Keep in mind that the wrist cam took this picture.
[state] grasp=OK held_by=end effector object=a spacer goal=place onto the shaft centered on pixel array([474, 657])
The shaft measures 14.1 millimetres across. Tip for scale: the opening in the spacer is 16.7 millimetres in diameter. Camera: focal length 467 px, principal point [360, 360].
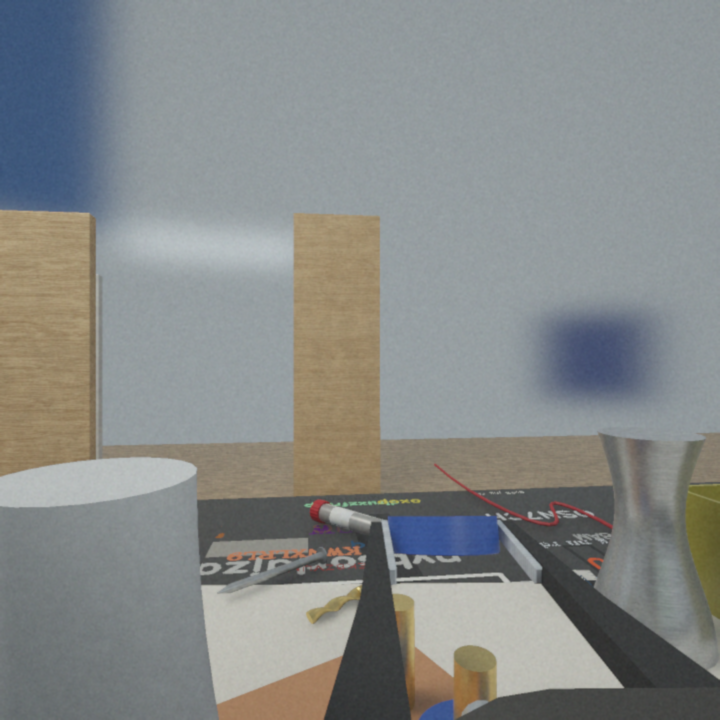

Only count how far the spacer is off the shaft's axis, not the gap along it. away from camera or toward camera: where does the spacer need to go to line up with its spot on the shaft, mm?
toward camera, 15.0 mm

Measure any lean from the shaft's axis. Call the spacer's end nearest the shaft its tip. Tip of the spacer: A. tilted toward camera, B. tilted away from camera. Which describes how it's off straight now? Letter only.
A

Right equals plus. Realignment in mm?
10.7 mm

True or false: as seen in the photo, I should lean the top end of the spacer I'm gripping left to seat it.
False

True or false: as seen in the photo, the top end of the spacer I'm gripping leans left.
True
